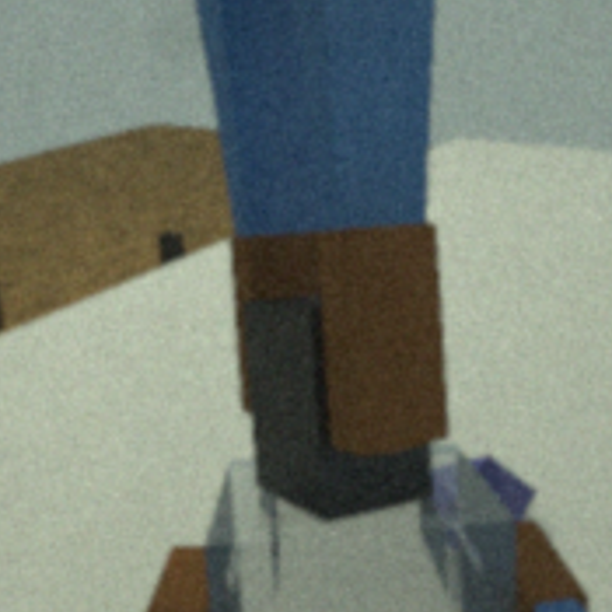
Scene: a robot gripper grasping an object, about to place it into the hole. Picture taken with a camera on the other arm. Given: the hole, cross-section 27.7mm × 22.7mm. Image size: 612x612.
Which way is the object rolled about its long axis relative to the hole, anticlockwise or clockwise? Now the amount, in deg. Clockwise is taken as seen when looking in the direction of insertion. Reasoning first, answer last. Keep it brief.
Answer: Across its leading end, its midline runs from [287, 504] to [391, 482]
Matched to the hole, that would run from [281, 497] to [400, 488]
So it's rolled about 26° anticlockwise
So: anticlockwise, 26°
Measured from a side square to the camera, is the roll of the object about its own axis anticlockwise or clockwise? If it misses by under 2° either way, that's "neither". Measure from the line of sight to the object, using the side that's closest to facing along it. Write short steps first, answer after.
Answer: Across its leading end, its midline runs from [287, 504] to [391, 482]
Square to the camera, that would run from [281, 497] to [400, 489]
So it's rolled about 27° anticlockwise
So: anticlockwise
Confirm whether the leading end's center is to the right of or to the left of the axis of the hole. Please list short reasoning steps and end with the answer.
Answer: Leading end at [341, 493], hole at [350, 488]
Gap along the axis ≈ 0.2 mm
Pushed straight in, it lands at [341, 494]
Its miss has a component of 9.7 px to the left
Scale that way ≈ 7.03 px/mm
Offset = 9.7 / 7.03 = 1.4 mm
So: left
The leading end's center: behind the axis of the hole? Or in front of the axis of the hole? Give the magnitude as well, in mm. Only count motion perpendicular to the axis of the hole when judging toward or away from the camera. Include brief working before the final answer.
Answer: Leading end at [341, 493], hole at [350, 488]
Gap along the axis ≈ 0.2 mm
Pushed straight in, it lands at [341, 494]
Its miss has a component of 6.0 px toward the viewer
Scale that way ≈ 1.95 px/mm
Offset = 6.0 / 1.95 = 3.1 mm
So: in front, 3.1 mm
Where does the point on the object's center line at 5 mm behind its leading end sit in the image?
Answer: [338, 460]
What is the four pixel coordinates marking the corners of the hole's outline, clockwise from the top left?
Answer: [273, 469], [416, 458], [443, 508], [269, 522]
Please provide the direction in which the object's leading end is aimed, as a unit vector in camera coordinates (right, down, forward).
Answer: [0.07, 0.99, -0.10]
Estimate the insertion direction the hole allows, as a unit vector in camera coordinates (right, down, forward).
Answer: [0.07, 0.99, -0.10]
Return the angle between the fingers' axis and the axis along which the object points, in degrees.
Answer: 0°
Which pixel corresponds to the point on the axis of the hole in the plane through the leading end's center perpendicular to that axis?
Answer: [350, 487]
